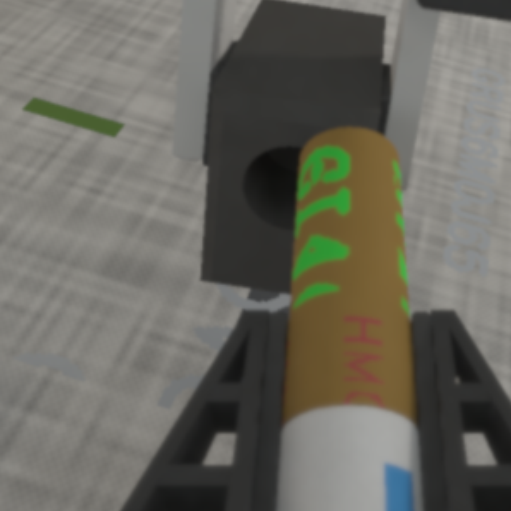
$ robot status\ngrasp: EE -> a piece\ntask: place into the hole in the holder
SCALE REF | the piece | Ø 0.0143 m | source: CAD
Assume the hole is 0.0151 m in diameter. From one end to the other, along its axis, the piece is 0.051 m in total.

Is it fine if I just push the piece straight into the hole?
No. Swing the piece's tail end 6.5° left and 16.0° closer to the camera, pivoting on its leading end. Move the piece 7.6 mm left and 8.1 mm farther from the camera. Then push it straight in.
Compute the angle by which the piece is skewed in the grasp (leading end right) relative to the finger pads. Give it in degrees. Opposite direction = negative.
0.0
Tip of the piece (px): (349, 160)
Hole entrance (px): (291, 189)
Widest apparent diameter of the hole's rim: 100 px
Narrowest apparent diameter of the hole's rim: 83 px
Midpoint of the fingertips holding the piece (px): (349, 320)
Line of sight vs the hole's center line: 33.9°
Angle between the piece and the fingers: 0.0°
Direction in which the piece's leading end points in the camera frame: [0.00, -0.67, 0.75]
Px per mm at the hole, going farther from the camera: 5.6
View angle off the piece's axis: 47.5°
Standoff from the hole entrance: 2.1 mm
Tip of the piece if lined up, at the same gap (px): (290, 197)
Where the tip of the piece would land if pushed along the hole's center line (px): (350, 153)
